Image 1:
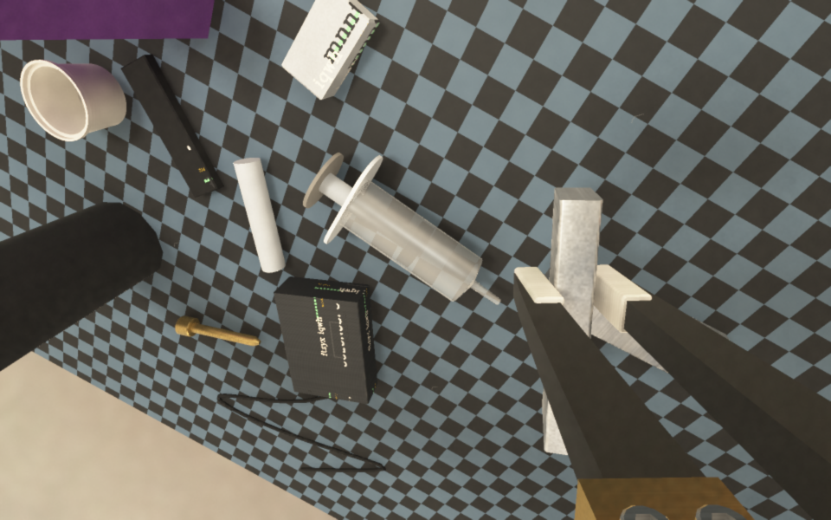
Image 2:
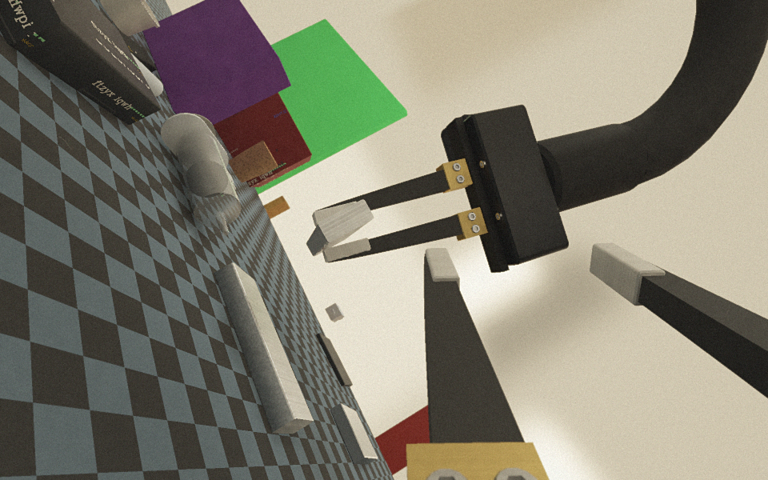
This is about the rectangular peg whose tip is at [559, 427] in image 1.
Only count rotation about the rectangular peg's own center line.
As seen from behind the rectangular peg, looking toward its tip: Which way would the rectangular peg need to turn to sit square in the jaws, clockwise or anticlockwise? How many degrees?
13° anticlockwise

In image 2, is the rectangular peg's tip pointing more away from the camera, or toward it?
toward

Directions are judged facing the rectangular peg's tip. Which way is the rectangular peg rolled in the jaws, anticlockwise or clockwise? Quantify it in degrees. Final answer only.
13° anticlockwise

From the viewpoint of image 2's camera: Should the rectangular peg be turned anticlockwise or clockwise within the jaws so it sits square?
clockwise

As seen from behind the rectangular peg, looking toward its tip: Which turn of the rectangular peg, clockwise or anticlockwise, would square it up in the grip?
anticlockwise
